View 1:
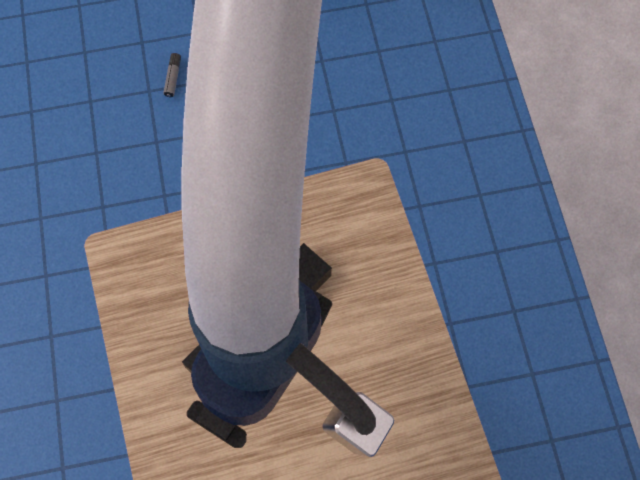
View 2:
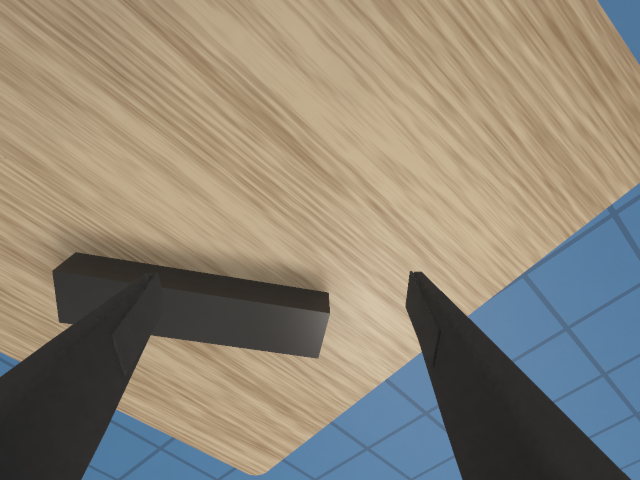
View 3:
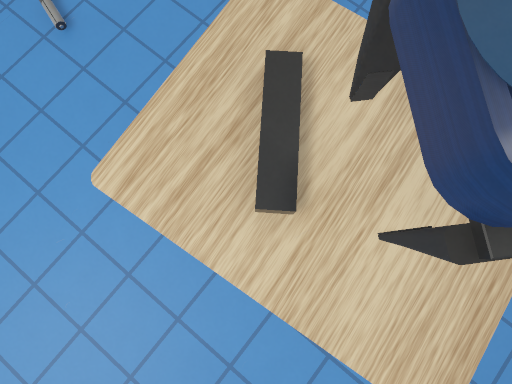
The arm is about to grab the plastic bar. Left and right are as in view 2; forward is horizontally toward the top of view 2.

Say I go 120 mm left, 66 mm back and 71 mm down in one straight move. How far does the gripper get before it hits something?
About 111 mm
